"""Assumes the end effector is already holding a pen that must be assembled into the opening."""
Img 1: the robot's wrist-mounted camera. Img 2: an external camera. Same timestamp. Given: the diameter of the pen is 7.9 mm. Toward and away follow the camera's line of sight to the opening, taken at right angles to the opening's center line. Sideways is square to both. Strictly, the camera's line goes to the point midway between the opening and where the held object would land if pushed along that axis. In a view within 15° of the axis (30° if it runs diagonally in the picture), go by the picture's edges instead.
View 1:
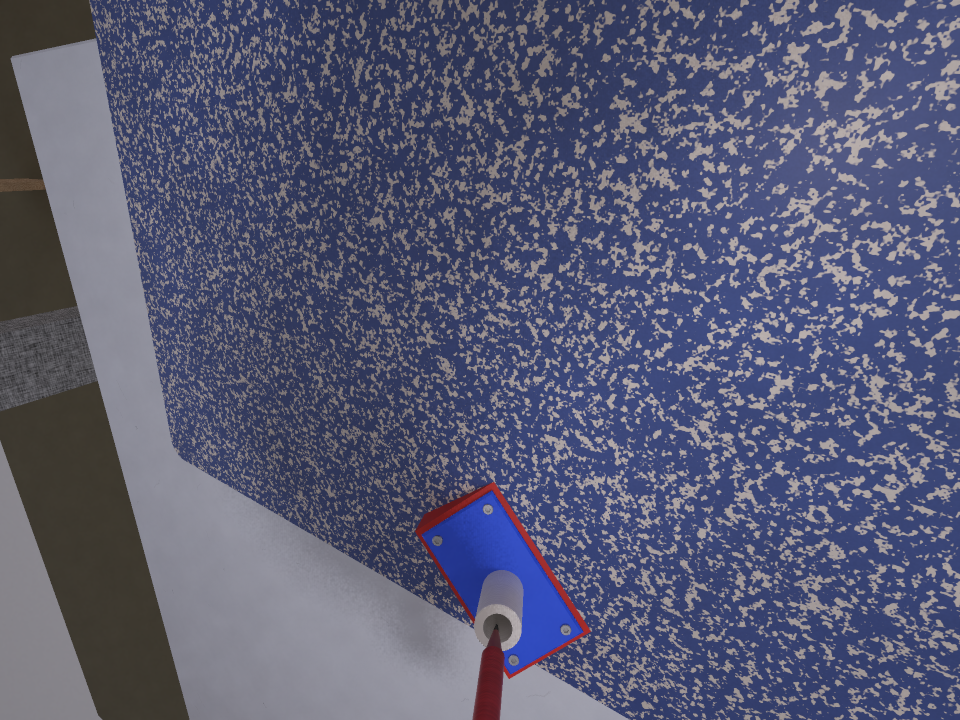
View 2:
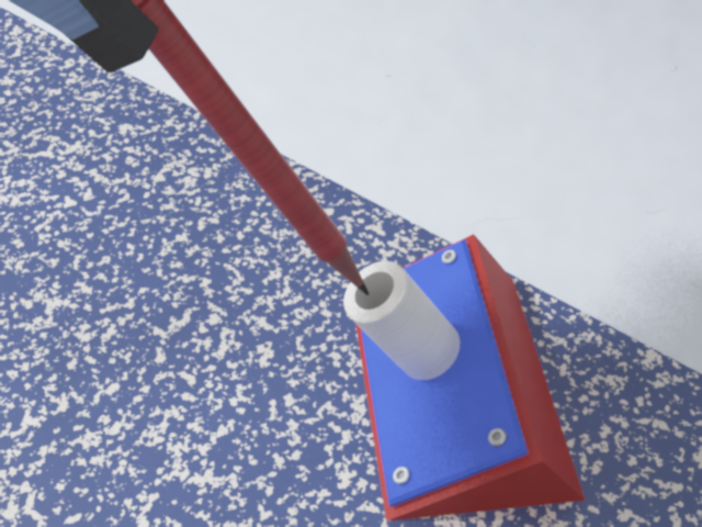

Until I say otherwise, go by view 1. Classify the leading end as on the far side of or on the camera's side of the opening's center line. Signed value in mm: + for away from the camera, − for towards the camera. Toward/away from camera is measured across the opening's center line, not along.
-2.2

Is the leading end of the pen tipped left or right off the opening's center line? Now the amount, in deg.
1° left

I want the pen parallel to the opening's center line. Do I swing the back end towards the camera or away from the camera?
Towards
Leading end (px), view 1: (496, 625)
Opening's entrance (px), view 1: (497, 628)
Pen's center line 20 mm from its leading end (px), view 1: (492, 660)
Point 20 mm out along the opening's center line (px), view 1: (493, 659)
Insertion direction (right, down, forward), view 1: [0.11, -0.02, 0.99]
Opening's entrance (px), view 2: (374, 290)
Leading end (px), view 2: (367, 294)
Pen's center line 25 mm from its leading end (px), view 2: (316, 229)
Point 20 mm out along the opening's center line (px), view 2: (332, 245)
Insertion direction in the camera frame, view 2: [0.50, 0.55, 0.67]
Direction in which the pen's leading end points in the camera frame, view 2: [0.48, 0.61, 0.63]
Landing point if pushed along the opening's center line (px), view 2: (371, 298)
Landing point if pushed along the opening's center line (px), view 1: (497, 622)
